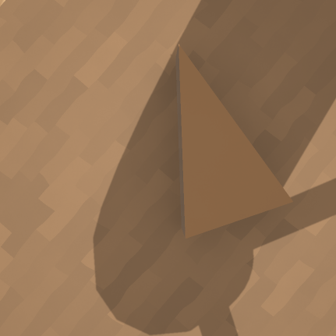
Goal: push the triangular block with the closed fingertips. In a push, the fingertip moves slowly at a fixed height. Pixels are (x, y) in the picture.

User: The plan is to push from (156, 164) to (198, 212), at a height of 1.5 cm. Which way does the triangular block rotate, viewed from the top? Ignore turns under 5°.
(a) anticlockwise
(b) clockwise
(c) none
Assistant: a
